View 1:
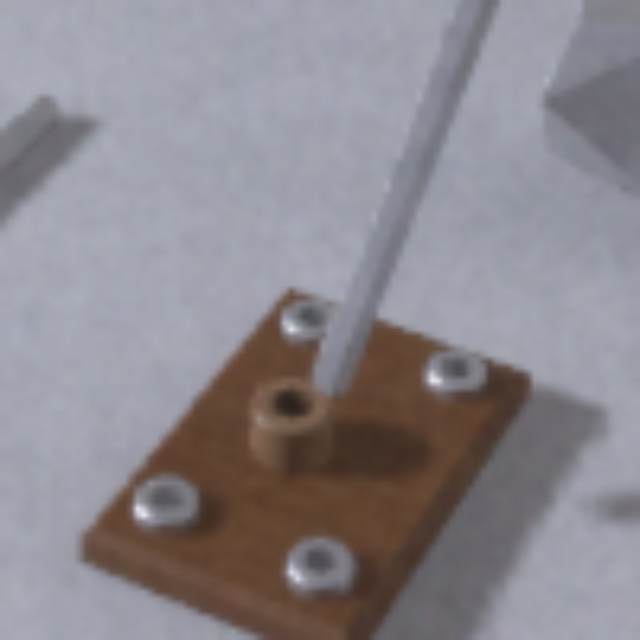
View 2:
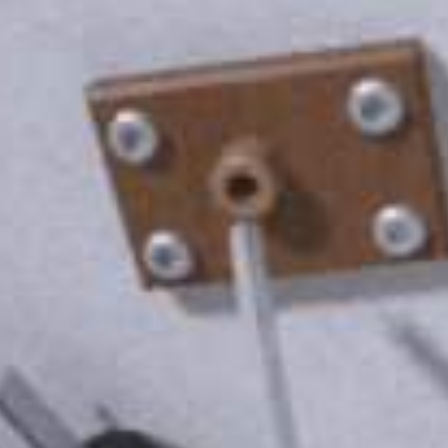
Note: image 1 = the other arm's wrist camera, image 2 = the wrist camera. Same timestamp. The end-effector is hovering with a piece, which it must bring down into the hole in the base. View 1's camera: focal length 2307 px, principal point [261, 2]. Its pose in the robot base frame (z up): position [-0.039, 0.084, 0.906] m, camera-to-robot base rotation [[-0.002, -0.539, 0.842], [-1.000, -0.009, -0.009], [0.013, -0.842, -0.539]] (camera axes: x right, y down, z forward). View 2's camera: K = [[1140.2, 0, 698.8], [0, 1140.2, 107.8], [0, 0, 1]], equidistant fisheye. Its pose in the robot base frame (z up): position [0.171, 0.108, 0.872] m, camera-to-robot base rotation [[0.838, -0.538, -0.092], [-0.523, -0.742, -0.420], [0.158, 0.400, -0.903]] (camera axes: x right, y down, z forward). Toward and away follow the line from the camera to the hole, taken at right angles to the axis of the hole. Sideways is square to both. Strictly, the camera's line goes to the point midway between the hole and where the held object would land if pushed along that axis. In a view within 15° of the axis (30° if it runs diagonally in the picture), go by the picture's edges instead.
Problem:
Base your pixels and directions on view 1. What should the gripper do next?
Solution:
Swing the piece's tail end 16 deg left and 8 deg towards the camera, pivoting on its tip. Roll it 5 deg counterclockwise, as seen from its tail end. Move the piece 3 mm left and 1 mm away from the camera. Then slide it straight in.

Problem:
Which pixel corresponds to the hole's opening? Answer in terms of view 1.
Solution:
[292, 403]

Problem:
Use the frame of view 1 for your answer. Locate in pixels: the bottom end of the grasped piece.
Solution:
[327, 385]

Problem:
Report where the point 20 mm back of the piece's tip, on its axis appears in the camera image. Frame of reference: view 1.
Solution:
[400, 198]

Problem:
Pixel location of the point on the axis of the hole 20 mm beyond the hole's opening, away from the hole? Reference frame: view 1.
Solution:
[297, 226]

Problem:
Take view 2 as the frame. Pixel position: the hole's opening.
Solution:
[242, 190]

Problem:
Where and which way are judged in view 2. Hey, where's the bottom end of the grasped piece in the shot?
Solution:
[244, 233]

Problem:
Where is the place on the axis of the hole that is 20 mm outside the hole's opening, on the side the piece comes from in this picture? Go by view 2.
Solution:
[202, 291]

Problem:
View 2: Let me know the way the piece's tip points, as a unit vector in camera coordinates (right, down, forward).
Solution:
[-0.39, -0.53, 0.75]

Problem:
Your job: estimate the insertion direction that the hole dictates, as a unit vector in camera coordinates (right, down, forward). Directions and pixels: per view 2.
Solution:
[-0.16, -0.40, 0.90]

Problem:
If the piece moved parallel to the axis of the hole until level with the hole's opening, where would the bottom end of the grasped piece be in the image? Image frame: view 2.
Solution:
[250, 217]

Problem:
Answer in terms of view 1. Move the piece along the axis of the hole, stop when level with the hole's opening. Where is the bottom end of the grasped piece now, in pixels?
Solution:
[326, 415]

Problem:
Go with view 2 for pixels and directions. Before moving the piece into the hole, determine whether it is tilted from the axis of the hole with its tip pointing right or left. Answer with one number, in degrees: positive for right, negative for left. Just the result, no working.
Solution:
-18
